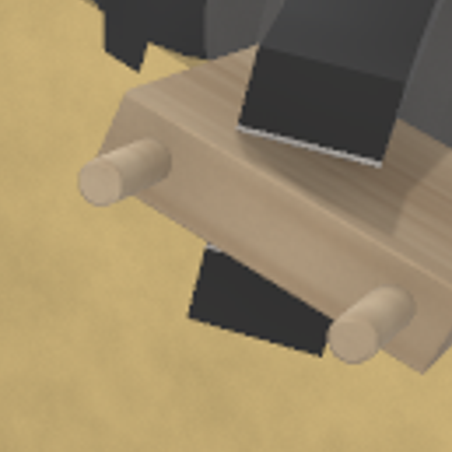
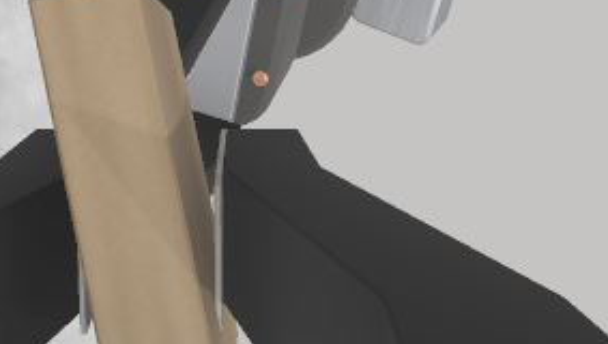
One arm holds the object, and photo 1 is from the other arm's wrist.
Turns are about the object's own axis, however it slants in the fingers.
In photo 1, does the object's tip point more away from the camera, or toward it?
toward
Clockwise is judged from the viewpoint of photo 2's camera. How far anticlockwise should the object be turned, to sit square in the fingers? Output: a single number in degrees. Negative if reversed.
-12
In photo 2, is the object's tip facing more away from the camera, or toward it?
away
